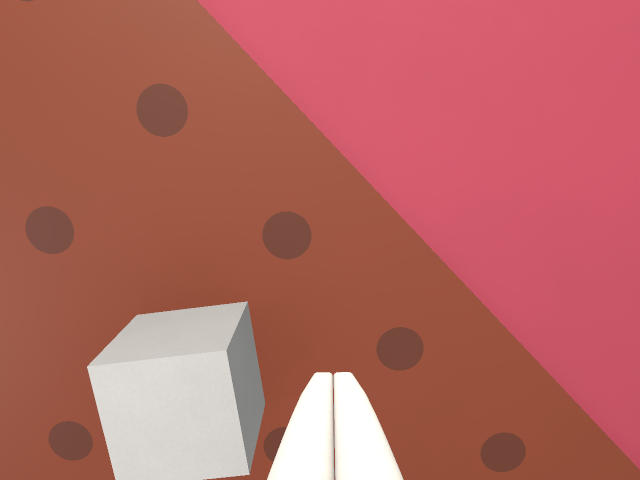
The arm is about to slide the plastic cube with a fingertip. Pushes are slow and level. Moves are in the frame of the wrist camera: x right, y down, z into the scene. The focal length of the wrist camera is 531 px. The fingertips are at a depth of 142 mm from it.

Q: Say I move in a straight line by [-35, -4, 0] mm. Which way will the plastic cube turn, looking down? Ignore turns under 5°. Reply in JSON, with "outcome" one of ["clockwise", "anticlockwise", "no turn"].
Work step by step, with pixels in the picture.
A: The push goes from [333, 395] to [203, 380].
In the picture, it goes mostly left.
The center of mass is at [188, 387]. Projected to the push's height, it's at [174, 413].
The push's line passes above the center of mass.
Pushing left, above the center of mass, turns it counterclockwise.
Answer: {"outcome": "anticlockwise"}

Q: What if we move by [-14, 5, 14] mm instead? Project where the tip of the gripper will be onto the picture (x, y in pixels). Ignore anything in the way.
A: [283, 397]

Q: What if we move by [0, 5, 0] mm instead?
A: [333, 414]

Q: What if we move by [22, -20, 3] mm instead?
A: [412, 318]
